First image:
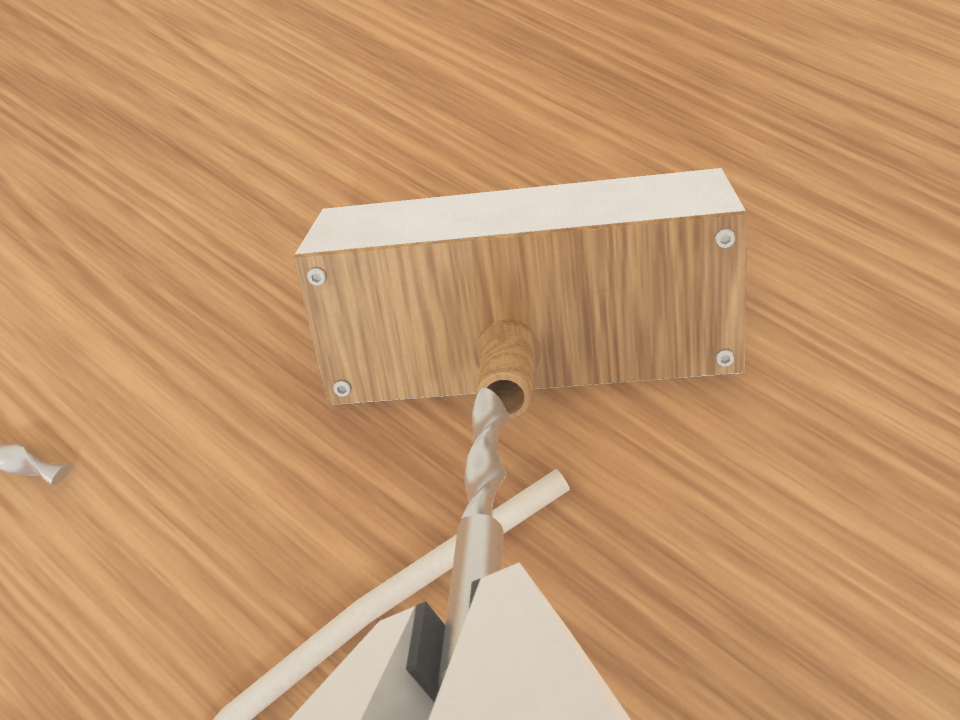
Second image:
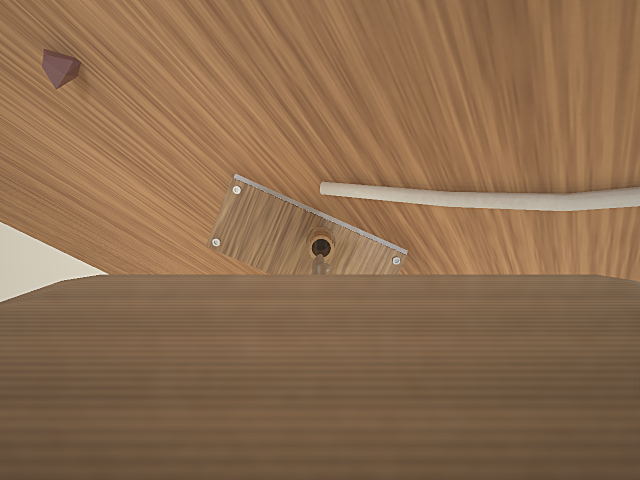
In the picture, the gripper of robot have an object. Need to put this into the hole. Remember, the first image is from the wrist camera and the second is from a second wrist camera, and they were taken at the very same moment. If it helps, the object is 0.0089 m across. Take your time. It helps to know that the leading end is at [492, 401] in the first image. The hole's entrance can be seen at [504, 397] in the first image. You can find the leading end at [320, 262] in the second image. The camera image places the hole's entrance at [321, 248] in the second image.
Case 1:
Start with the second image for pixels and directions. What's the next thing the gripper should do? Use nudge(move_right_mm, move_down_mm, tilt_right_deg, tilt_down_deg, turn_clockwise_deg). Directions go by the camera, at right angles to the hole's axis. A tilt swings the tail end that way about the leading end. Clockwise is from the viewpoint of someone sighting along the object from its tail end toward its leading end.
nudge(0.4, -5.4, 0, 0, 0)
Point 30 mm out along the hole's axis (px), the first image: [499, 467]
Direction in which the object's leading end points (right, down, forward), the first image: [0.06, -0.48, 0.87]
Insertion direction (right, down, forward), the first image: [0.06, -0.48, 0.87]
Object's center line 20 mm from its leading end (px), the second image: [321, 272]
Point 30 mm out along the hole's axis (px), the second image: [322, 260]
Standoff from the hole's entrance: 10.0 mm
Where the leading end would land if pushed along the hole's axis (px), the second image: [320, 258]
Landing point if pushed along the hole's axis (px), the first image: [494, 380]

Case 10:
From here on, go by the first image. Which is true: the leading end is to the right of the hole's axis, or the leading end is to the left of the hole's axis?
Left

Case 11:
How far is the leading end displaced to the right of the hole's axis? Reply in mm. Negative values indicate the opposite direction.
-2.8
